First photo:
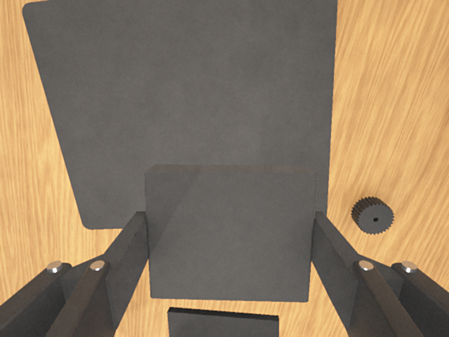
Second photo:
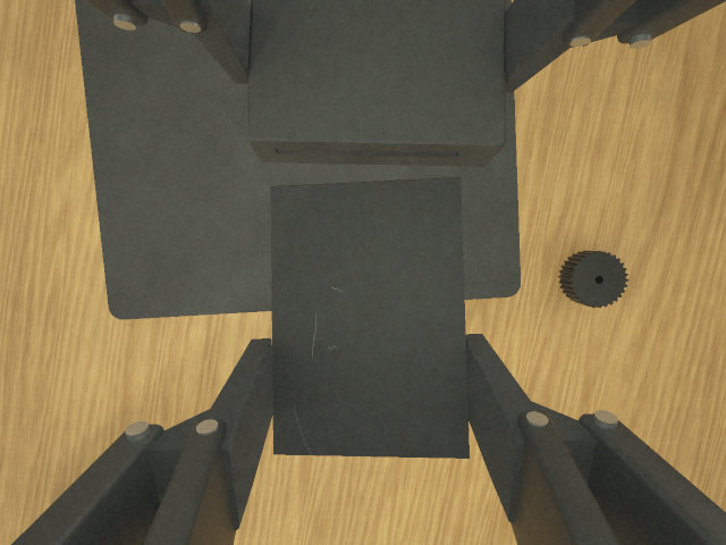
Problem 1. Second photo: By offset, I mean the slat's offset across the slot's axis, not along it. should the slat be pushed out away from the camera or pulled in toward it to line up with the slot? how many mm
pushed out away from the camera, 5.0 mm
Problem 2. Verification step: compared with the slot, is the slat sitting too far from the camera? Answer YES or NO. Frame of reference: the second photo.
NO
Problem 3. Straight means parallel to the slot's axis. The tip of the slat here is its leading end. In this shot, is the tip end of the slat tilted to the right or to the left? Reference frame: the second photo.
It's tilted to the left.
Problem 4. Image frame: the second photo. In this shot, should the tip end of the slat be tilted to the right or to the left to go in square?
It should be tilted to the right.
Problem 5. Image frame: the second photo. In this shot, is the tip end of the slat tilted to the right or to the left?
It's tilted to the left.
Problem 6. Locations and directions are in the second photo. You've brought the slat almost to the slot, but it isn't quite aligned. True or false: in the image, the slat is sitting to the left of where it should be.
True
